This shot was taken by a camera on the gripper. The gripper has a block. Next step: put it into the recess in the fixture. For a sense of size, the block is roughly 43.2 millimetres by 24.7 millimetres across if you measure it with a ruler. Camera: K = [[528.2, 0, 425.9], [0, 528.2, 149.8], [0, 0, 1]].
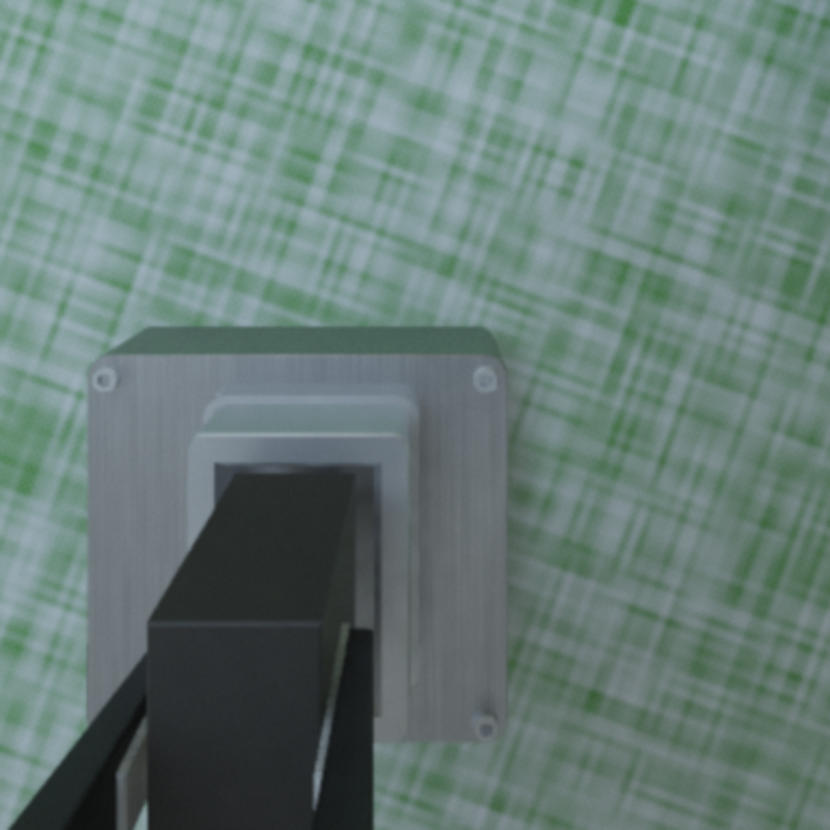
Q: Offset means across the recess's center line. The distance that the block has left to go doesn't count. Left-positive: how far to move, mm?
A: -1 mm

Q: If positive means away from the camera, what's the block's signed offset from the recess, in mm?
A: -4 mm
